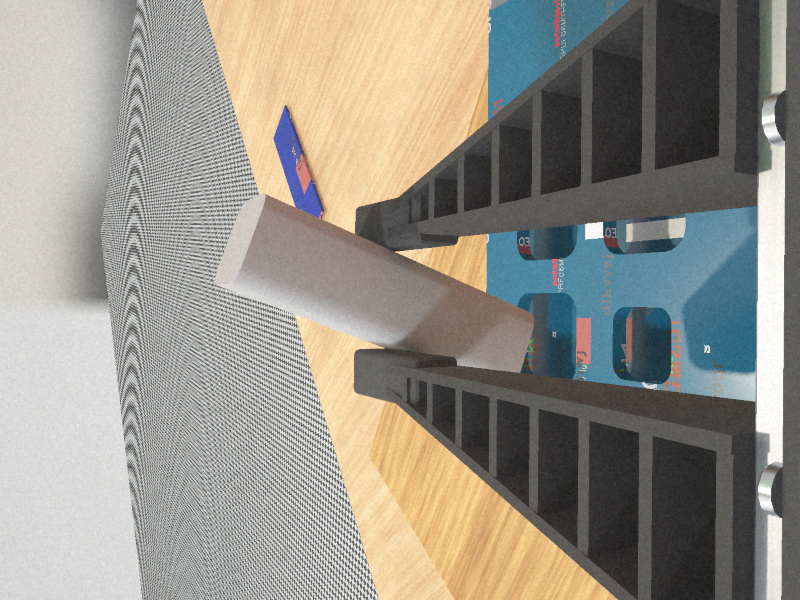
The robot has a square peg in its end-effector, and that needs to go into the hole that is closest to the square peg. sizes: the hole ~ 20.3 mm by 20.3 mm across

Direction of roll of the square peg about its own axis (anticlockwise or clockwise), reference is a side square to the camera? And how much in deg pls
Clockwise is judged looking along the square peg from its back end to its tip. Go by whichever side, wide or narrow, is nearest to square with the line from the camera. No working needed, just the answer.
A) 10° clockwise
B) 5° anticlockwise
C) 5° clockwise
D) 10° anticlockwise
D

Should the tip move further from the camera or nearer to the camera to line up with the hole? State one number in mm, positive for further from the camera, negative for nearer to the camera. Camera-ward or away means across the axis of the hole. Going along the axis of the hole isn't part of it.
-1

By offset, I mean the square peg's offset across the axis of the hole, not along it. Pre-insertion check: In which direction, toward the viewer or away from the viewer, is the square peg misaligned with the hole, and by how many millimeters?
Away from the viewer, 1 mm

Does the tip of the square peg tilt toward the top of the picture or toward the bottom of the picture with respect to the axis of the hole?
down

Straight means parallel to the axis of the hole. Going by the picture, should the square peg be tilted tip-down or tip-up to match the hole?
tip-up
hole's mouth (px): (640, 344)
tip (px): (502, 348)
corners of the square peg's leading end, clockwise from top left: (491, 311), (537, 311), (515, 389), (469, 381)
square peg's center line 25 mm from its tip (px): (417, 313)
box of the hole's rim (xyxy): [612, 306, 671, 386]
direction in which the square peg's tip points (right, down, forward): [0.83, 0.34, 0.44]
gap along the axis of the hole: 46 mm
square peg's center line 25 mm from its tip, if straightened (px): (413, 351)
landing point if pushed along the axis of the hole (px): (638, 344)
